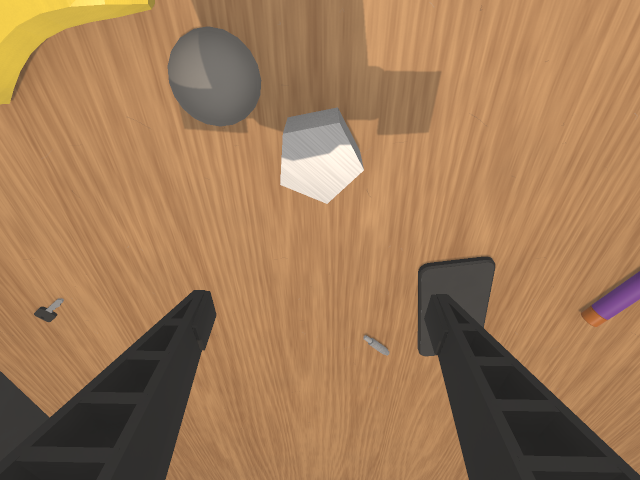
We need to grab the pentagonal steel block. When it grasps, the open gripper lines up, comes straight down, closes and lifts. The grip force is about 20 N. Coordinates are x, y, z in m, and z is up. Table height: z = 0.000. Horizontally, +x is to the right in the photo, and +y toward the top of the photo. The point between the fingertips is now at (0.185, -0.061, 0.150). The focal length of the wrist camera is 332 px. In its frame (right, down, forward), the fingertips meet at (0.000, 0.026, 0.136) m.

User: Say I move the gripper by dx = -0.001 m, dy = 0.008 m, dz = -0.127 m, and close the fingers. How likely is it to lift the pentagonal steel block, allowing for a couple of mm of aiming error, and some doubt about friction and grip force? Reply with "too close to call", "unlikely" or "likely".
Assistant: likely

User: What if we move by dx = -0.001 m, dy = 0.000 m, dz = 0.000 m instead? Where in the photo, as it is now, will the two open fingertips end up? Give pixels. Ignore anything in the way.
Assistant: (210, 302) and (423, 305)

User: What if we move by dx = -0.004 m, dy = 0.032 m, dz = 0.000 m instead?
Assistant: (183, 239) and (432, 243)

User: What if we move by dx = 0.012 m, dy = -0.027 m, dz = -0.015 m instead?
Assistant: (256, 317) and (433, 320)

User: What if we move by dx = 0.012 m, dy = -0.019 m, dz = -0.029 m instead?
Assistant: (258, 286) and (429, 289)

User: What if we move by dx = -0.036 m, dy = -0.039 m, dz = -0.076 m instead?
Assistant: (202, 255) and (333, 257)

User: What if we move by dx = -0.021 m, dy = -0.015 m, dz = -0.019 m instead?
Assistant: (186, 294) and (367, 297)

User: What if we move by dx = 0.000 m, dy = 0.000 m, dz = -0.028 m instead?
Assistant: (229, 258) and (412, 261)
